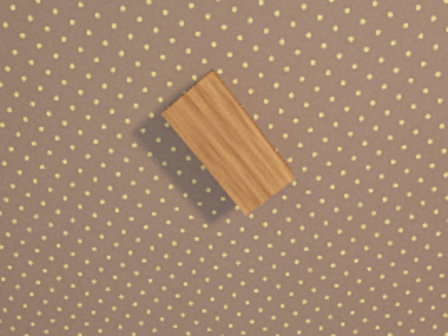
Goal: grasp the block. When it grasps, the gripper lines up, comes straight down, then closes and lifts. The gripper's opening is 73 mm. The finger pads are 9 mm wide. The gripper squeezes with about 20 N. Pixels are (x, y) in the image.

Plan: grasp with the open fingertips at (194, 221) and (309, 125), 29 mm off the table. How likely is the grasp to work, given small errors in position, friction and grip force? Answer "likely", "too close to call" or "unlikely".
unlikely
